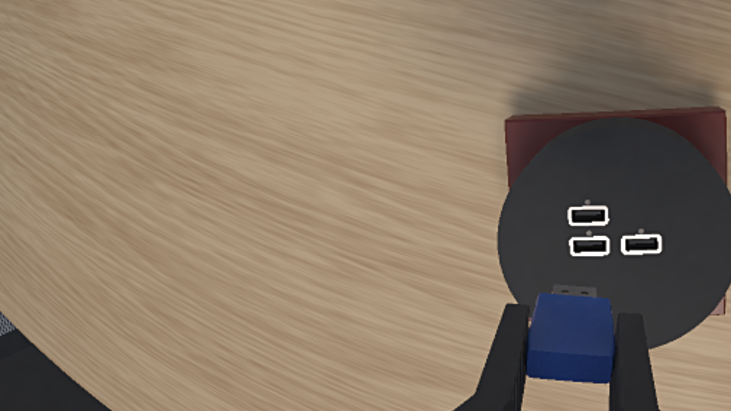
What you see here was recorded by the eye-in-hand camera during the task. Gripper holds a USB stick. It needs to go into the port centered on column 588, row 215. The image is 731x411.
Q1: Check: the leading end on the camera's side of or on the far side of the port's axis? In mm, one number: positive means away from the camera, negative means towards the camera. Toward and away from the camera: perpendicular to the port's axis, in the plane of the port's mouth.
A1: +6.0

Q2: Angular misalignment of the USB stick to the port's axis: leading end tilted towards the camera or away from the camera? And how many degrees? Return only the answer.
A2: Away, 6°

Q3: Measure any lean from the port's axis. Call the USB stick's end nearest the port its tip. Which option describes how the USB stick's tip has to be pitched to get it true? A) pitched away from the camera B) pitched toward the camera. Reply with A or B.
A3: B

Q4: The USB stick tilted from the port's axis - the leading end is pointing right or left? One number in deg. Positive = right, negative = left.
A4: -2

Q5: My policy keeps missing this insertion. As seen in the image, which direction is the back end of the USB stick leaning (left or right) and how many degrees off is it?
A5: Right, 2 degrees

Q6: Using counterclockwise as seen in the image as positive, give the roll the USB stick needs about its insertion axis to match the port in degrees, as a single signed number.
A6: 7

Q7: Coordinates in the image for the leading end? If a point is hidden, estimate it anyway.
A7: (574, 293)

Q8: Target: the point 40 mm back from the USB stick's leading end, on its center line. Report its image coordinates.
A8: (570, 351)

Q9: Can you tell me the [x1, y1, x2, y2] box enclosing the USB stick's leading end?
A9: [552, 283, 596, 302]

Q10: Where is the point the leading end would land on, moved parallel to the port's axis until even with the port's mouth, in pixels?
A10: (586, 231)

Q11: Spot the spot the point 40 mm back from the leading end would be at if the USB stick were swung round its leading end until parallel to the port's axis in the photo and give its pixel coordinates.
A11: (559, 366)
